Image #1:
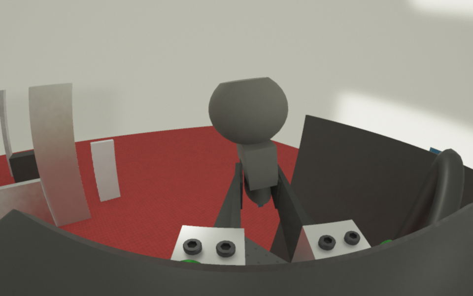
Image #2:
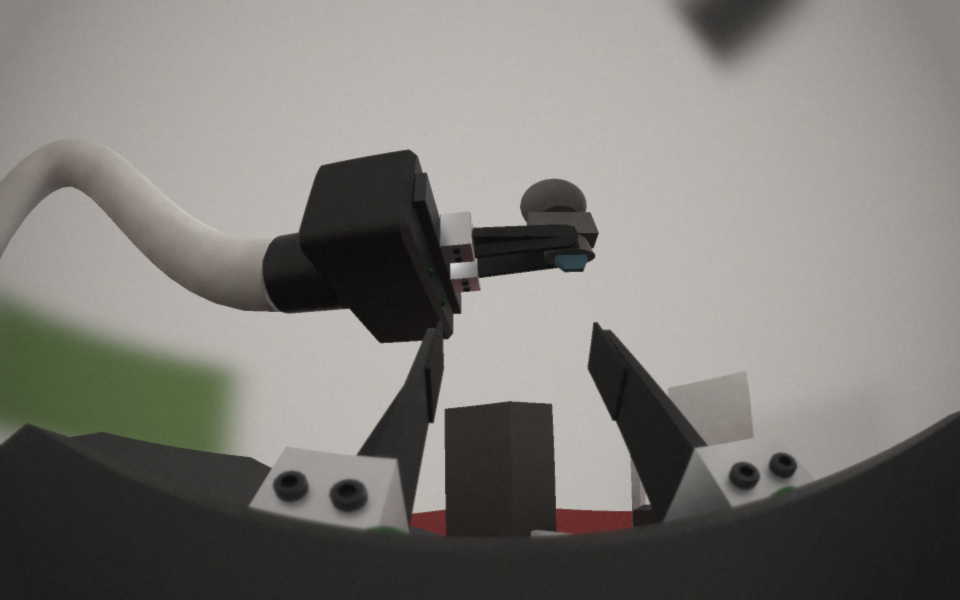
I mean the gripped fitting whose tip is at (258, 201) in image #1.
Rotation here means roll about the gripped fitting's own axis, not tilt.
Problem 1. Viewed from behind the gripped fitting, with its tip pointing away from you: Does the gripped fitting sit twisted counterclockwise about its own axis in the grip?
yes
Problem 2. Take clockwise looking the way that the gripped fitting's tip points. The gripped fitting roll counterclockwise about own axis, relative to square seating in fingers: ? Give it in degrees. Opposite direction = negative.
8
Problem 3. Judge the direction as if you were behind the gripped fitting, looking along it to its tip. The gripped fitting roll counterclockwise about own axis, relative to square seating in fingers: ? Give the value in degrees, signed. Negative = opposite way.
8
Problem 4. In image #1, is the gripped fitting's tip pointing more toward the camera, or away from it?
away
